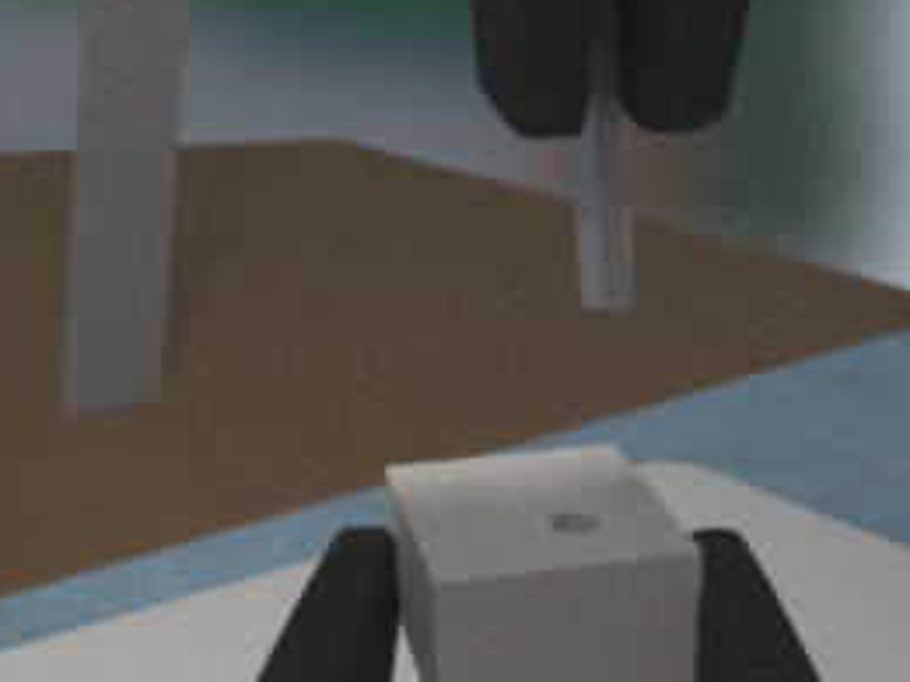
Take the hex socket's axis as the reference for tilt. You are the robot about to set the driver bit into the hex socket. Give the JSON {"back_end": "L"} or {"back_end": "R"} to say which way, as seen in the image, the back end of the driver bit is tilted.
{"back_end": "L"}
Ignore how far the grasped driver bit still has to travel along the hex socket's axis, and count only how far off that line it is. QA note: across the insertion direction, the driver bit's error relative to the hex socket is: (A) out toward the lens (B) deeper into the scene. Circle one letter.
A
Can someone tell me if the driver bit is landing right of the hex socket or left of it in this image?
It's landing right of it.
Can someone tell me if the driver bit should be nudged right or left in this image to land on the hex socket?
It should be nudged left.
